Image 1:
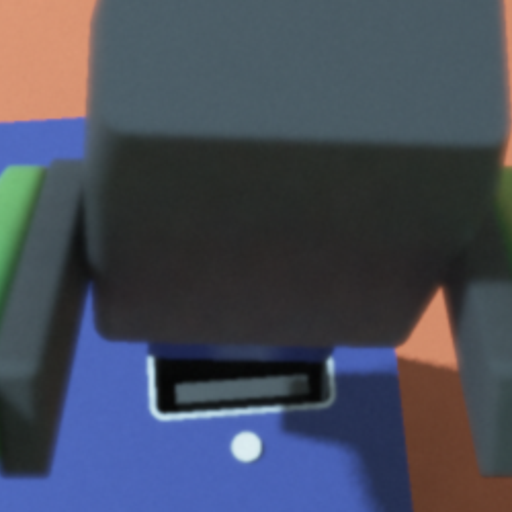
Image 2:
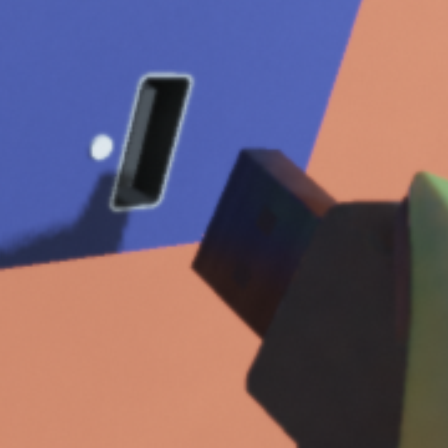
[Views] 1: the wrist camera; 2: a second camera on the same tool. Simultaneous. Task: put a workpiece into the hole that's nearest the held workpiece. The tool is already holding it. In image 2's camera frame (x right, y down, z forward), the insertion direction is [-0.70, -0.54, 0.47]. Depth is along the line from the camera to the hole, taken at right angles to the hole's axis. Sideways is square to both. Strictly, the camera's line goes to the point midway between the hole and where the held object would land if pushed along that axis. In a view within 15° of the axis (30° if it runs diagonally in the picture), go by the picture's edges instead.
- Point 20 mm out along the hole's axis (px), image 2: (297, 258)
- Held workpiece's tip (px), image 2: (232, 208)
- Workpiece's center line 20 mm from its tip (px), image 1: (264, 222)
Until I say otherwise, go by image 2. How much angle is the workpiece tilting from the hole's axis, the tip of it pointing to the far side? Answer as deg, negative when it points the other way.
-2
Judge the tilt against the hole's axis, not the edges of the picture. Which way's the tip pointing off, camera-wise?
Toward the camera.
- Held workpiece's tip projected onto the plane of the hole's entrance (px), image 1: (241, 374)
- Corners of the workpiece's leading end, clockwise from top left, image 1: (148, 292), (329, 296), (330, 362), (146, 358)
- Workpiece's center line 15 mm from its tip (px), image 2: (346, 316)
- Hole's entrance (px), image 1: (241, 374)
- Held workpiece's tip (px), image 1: (239, 327)
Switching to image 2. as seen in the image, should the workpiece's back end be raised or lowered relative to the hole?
it should be raised.
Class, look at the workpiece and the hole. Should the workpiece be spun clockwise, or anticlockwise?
anticlockwise
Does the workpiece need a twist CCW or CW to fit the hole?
It needs a 4° twist CCW.
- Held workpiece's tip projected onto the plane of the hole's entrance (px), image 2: (150, 143)
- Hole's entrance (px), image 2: (150, 143)
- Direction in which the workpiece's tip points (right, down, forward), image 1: [-0.10, 0.37, 0.92]
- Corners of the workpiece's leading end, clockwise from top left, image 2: (239, 145), (279, 147), (226, 264), (187, 267)
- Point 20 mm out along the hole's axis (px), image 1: (237, 287)
